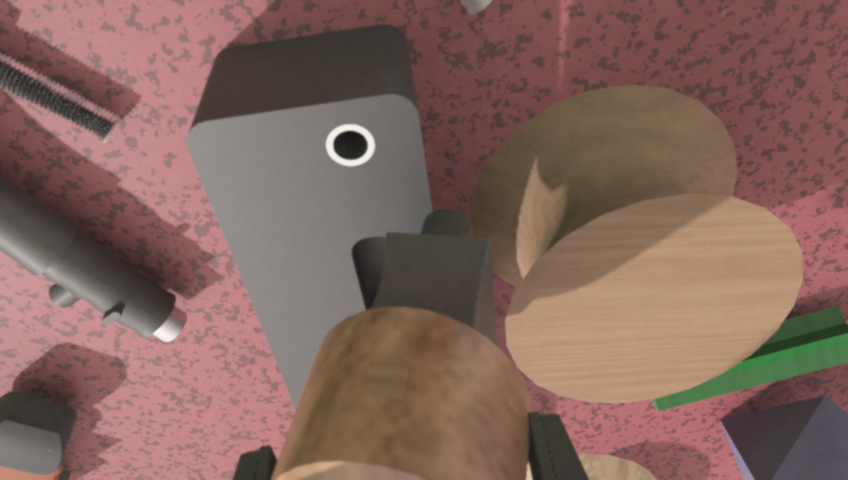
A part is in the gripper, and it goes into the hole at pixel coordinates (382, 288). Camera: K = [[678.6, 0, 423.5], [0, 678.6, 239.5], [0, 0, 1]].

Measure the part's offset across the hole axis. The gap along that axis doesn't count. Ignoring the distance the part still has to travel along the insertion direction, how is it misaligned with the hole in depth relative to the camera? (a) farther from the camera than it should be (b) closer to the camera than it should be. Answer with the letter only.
b
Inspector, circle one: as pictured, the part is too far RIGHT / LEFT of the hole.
Right
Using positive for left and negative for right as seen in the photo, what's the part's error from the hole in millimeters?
-16.4 mm
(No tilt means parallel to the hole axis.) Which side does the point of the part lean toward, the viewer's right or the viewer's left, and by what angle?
The viewer's right, 15°
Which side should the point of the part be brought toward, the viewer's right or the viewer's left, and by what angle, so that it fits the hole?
The viewer's left, 15°
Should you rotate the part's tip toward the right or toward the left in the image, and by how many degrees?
Toward the left, 15°
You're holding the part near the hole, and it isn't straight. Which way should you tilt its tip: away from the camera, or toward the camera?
away
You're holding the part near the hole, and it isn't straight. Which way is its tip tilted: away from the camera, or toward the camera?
toward
